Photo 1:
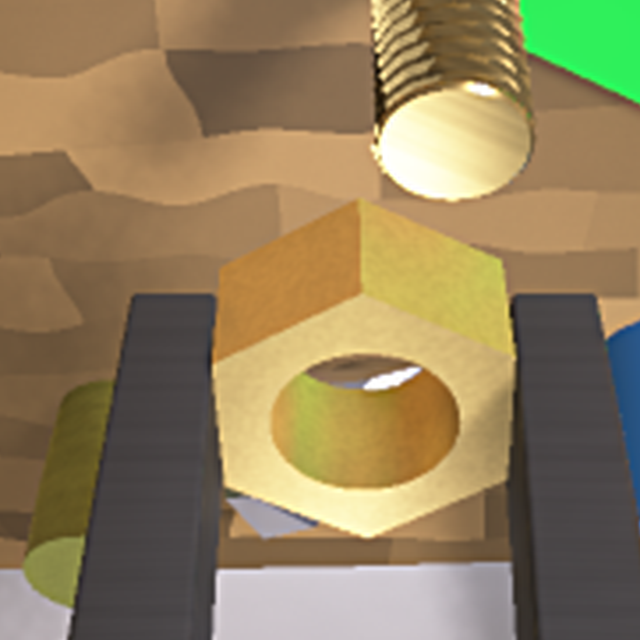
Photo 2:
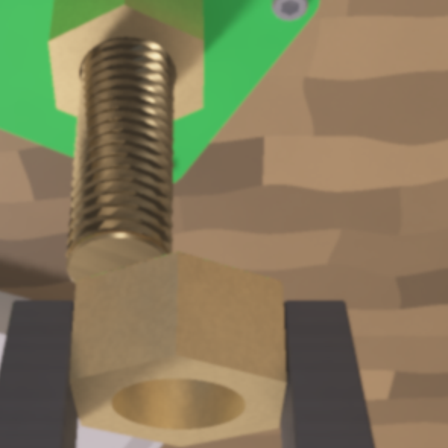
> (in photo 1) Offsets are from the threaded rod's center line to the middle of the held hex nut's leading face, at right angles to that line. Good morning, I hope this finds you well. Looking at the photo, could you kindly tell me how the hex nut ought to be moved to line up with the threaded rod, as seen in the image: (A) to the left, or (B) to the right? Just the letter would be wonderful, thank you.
B

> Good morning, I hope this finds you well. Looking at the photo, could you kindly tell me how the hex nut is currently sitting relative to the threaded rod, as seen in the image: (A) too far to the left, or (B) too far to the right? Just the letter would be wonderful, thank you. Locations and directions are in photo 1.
A

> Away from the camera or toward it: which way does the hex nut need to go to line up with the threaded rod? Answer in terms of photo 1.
toward

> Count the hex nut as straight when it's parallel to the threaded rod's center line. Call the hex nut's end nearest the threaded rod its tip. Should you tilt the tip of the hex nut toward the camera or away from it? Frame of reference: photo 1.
toward

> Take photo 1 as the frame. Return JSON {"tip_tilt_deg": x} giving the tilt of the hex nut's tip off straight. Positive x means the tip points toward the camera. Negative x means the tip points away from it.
{"tip_tilt_deg": -10}

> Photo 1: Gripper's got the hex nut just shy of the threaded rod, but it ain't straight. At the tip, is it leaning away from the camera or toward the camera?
Away
